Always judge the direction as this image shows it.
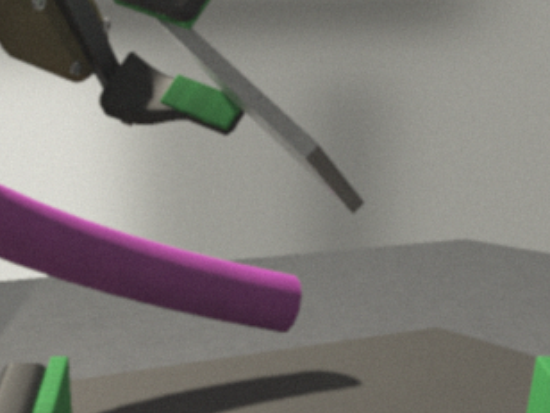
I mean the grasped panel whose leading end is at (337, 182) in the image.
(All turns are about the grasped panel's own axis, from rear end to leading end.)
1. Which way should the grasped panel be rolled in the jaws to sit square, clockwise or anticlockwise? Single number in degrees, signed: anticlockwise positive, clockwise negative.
-14.5

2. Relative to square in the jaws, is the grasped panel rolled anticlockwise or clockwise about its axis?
Anticlockwise
